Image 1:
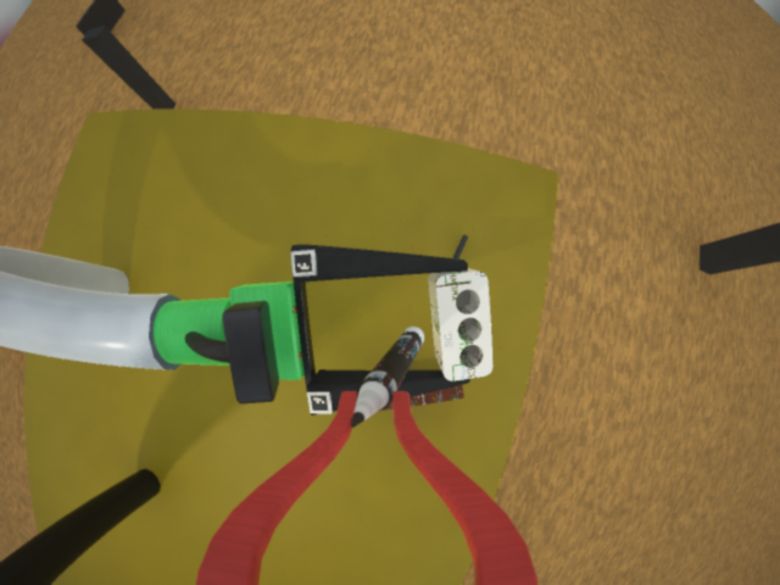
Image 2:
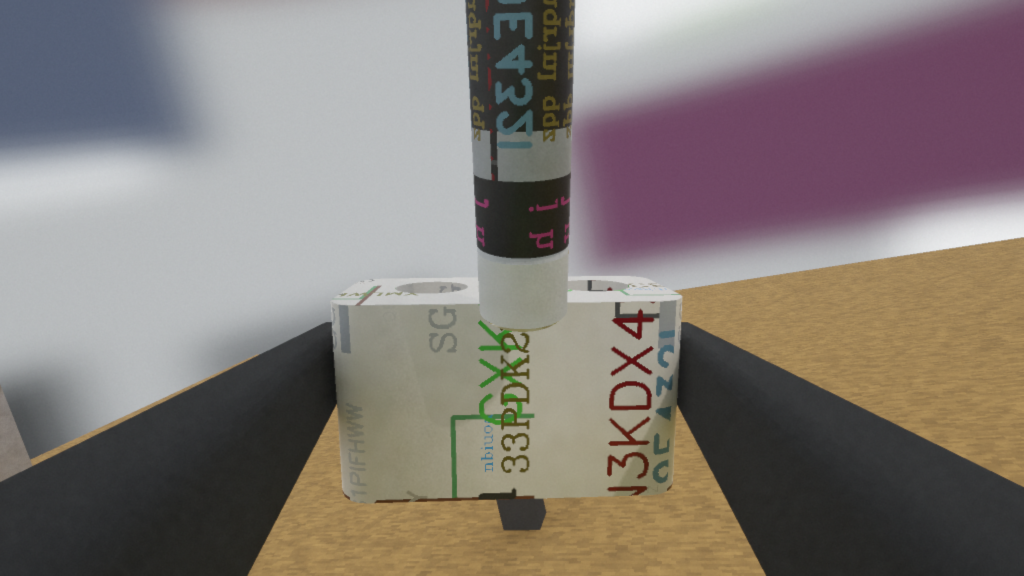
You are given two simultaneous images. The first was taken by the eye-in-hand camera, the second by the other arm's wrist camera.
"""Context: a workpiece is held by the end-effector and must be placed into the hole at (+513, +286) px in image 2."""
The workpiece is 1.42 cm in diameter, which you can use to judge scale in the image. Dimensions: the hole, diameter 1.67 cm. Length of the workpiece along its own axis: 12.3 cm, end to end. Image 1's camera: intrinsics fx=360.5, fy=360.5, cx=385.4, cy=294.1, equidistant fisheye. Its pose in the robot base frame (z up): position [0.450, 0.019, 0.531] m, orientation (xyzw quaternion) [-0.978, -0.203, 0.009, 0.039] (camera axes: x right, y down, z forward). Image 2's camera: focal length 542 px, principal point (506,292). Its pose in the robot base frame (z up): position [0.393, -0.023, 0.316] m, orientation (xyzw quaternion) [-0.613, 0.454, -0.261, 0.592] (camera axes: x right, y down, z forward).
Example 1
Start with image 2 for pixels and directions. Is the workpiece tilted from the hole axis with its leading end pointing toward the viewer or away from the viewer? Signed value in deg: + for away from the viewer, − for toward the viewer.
14

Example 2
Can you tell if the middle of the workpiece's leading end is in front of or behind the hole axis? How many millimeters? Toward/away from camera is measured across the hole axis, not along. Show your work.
Image 2: leading end at (523,314), hole at (513,286)
Image 1: leading end at (413,336), hole at (469,329)
Let g be the gap along the axis, d the offset away from image 2's camera, and s the offset to the right in image 2
s ≈ 2.0 mm
In image 2 it looks -4.6 mm out along the axis: 0.99 g + 0.16 d = -4.6
In image 1 it looks 28.7 mm across the axis (down is positive): -0.72 d + 0.69 s = 28.7
Solving: g = 1.5 mm, d = -37.9 mm
Answer: in front, 37.9 mm
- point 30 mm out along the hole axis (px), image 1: (481,341)
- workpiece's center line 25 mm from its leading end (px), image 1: (406,347)
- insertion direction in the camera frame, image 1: [-0.01, -0.13, 0.99]
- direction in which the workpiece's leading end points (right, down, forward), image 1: [0.24, -0.13, 0.96]
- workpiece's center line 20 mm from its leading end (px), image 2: (522,192)
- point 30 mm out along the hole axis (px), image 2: (512,153)
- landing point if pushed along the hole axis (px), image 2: (523,323)
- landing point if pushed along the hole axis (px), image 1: (413,336)

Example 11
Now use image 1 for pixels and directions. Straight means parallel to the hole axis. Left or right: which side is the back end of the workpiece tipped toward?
Left

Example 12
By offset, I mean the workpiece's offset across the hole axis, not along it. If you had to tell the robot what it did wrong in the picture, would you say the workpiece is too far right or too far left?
I'd say it's too far left.

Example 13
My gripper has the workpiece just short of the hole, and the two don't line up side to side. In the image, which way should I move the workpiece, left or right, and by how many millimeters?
Right, 37.7 mm
